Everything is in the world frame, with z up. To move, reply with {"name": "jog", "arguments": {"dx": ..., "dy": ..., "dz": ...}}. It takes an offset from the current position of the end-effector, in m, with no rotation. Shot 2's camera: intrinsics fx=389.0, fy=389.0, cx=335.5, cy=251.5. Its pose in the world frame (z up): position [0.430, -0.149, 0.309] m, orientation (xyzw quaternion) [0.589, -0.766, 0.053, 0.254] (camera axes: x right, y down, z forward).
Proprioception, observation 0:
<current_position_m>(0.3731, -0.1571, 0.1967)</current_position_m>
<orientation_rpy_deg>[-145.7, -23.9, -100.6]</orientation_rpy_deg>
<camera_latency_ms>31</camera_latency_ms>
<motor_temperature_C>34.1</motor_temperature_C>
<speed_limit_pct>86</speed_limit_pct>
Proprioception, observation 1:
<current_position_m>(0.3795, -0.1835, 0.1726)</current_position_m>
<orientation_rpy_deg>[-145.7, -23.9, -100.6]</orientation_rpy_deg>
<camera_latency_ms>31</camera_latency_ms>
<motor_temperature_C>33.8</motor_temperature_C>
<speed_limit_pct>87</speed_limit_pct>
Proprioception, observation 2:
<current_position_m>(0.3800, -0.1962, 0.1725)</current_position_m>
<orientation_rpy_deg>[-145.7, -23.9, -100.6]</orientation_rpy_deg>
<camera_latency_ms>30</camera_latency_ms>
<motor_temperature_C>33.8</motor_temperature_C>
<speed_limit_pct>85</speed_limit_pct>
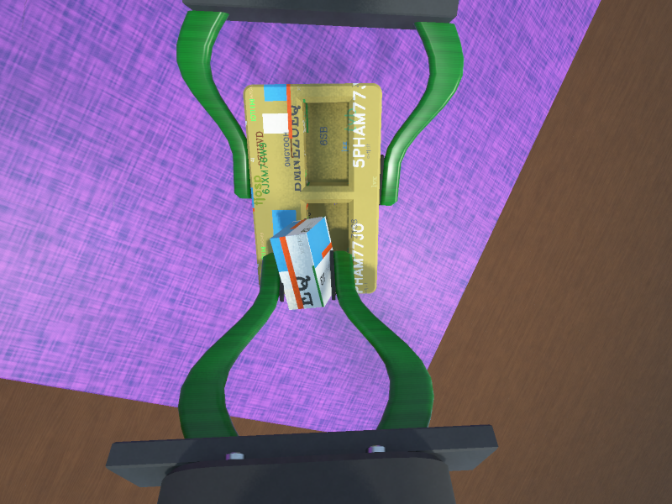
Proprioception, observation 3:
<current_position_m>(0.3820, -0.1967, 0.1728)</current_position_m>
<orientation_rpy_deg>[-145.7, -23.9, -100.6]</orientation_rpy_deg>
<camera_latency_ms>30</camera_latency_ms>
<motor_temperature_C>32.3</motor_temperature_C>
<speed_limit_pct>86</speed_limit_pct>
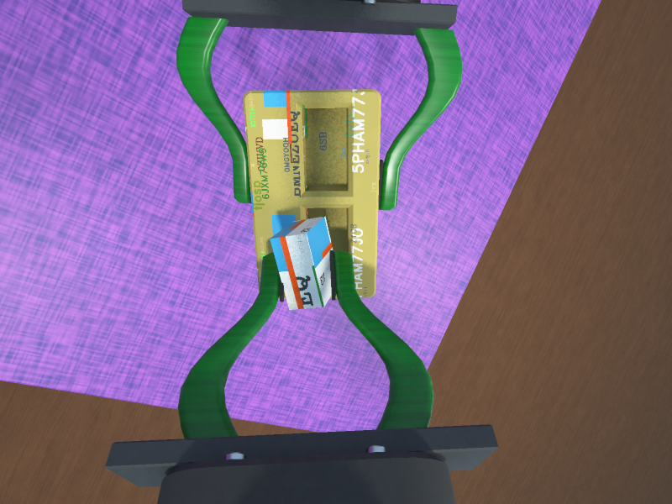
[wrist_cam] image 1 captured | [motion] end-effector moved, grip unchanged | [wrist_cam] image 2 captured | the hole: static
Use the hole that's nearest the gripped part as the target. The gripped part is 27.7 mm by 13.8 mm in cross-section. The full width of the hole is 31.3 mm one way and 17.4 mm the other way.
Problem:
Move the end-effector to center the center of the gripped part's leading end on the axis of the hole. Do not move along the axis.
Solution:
{"name": "jog", "arguments": {"dx": 0.0002, "dy": -0.0036, "dz": 0.0020}}
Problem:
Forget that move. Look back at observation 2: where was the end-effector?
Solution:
(0.3800, -0.1962, 0.1725)
